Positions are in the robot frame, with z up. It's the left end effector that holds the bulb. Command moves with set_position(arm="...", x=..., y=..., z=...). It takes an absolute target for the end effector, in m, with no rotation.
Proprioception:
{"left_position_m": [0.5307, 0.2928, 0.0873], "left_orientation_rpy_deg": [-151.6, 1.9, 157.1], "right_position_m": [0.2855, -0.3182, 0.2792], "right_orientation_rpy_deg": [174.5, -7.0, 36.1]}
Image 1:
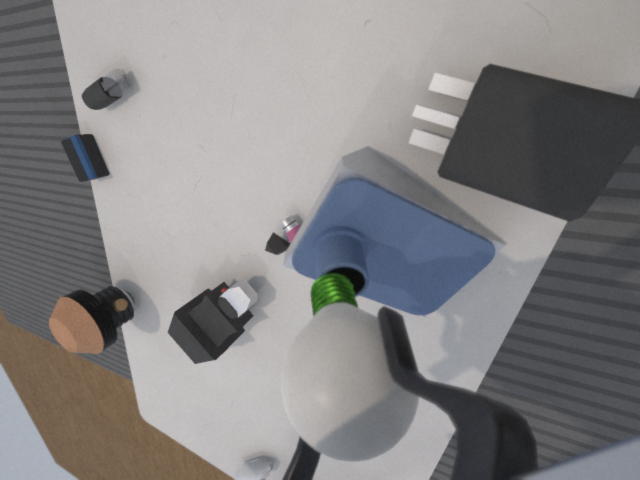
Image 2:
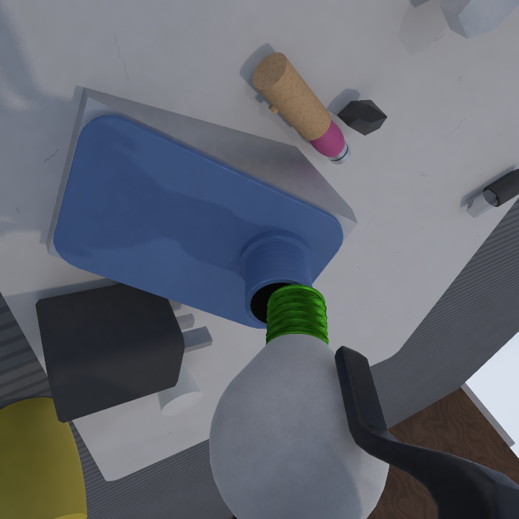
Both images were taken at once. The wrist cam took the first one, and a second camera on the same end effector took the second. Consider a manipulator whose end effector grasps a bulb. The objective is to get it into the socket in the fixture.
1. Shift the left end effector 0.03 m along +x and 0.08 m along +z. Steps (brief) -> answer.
Now at [0.5307, 0.2928, 0.0873]
Move by [0.0300, 0.0000, 0.0800]
x: 0.5307 + 0.0300 = 0.5607
y: 0.2928 + 0.0000 = 0.2928
z: 0.0873 + 0.0800 = 0.1673
Answer: set_position(arm="left", x=0.5607, y=0.2928, z=0.1673)
